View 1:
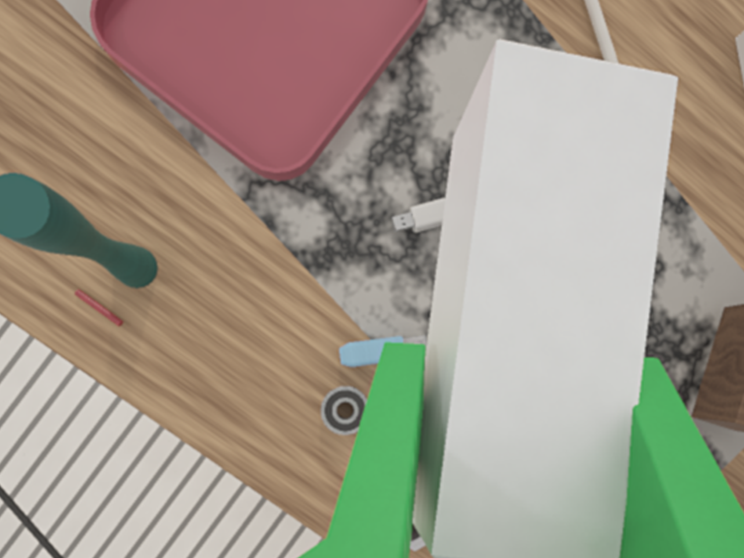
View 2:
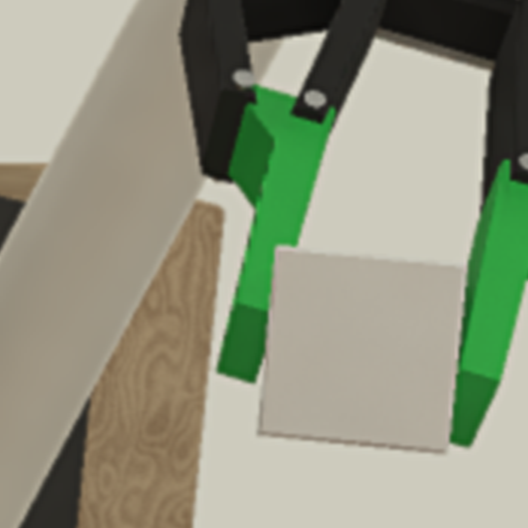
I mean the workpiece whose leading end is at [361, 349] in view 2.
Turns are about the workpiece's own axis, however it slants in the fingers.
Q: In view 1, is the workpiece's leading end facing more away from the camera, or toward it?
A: Away
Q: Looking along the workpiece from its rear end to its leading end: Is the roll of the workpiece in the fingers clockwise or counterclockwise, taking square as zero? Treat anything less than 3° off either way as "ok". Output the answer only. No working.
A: Clockwise
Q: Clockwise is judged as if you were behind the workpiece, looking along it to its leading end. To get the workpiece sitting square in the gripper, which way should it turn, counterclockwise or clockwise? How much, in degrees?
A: 11° counterclockwise
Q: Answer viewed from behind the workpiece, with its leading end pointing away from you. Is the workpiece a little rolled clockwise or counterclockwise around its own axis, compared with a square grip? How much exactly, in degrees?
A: 11° clockwise
